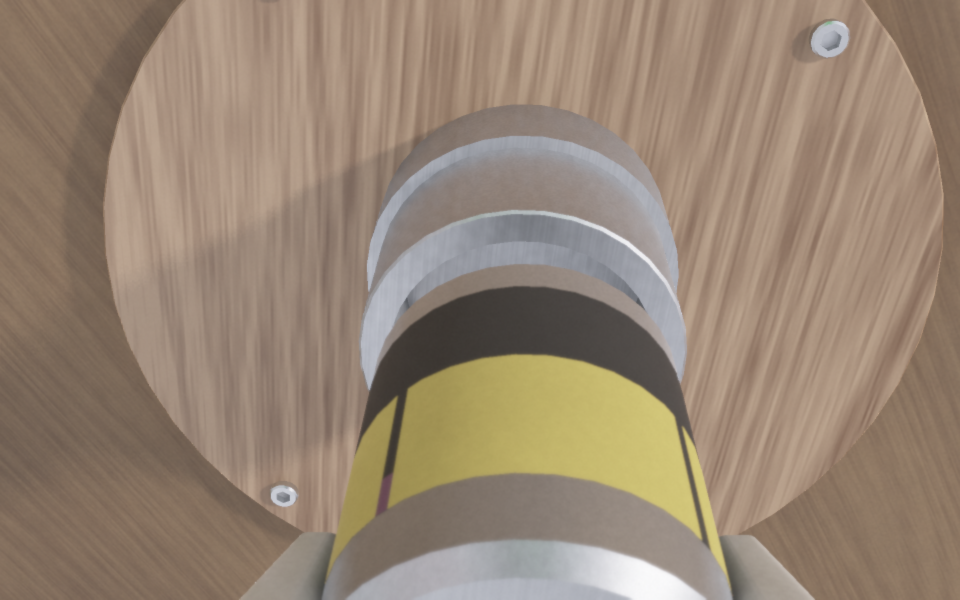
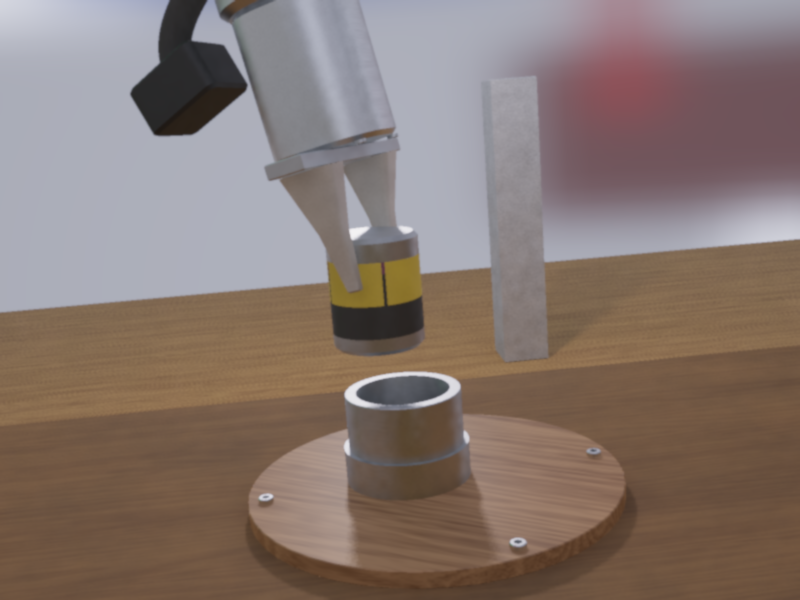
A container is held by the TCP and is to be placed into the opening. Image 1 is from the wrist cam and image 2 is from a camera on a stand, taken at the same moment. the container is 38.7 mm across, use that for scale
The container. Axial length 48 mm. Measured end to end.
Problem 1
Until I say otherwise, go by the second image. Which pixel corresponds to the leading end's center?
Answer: [380, 344]
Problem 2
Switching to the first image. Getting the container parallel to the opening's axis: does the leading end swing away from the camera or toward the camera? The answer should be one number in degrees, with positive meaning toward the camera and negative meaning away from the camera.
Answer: 0
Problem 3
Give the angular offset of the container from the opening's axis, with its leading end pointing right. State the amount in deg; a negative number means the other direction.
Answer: 0
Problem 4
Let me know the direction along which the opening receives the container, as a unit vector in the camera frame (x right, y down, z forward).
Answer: [0.04, -0.51, 0.86]
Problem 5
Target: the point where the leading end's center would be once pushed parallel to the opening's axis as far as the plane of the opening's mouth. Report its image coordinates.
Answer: [524, 309]
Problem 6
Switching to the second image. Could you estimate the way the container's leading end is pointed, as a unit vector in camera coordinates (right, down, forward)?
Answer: [0.07, 0.97, 0.21]
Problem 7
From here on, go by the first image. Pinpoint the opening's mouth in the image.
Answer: [521, 359]
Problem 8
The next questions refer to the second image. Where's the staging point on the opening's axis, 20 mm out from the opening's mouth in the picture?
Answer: [399, 344]
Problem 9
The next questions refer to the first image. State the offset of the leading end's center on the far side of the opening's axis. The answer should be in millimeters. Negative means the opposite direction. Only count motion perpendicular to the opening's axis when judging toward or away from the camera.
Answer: -9
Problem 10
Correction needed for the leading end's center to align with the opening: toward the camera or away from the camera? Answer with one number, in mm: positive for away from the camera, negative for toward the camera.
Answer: 9
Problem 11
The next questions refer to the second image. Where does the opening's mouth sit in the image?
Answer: [402, 389]
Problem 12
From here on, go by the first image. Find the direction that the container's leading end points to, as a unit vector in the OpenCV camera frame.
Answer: [0.04, -0.51, 0.86]
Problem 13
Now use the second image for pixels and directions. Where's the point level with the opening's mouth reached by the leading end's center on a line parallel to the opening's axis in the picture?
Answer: [383, 388]
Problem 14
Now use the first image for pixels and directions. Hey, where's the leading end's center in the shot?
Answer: [524, 387]
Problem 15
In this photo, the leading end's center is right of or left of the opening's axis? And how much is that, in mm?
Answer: 0 mm
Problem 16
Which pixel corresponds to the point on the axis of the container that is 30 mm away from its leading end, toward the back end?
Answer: [525, 561]
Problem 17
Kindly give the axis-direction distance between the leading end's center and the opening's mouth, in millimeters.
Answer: 19 mm
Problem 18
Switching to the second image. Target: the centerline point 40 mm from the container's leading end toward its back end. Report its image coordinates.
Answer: [372, 252]
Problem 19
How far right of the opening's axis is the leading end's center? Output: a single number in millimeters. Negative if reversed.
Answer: -8
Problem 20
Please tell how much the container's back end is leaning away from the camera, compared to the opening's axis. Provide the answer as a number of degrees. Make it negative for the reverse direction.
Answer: 0
